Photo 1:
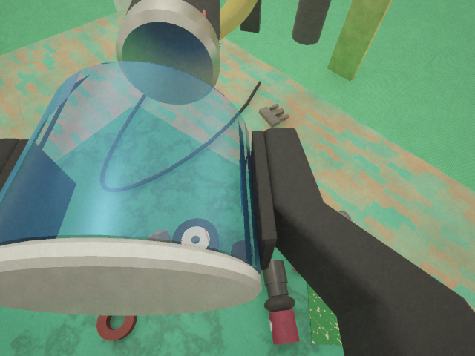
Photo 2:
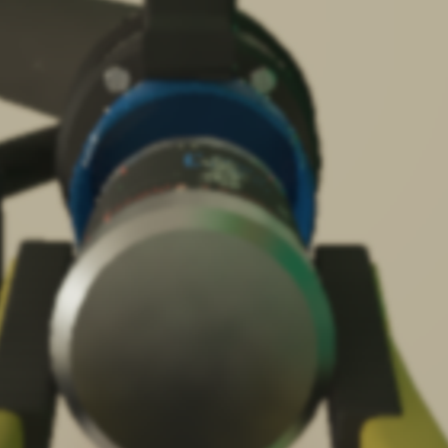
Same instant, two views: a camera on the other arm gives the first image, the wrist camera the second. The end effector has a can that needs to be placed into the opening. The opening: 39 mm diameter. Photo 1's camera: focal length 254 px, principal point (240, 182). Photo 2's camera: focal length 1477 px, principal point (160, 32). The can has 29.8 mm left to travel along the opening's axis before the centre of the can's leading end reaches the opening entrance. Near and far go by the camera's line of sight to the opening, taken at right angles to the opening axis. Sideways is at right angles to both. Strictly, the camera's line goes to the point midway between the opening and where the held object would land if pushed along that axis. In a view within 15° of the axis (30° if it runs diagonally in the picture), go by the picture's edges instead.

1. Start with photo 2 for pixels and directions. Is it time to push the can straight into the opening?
Yes. It's lined up and straight, so push it straight in.
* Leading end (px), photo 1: (169, 68)
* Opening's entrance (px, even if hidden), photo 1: (158, 145)
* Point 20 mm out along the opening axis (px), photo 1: (168, 90)
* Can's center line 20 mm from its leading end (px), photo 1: (175, 33)
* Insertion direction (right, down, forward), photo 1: [0.04, 0.84, -0.55]
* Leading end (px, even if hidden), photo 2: (192, 236)
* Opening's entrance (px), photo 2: (193, 208)
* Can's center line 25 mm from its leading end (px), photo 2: (192, 271)
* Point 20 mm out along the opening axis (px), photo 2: (193, 229)
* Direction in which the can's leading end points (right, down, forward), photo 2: [0.02, -0.05, 1.00]
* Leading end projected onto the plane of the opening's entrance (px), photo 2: (193, 202)
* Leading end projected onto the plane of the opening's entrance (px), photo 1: (155, 145)
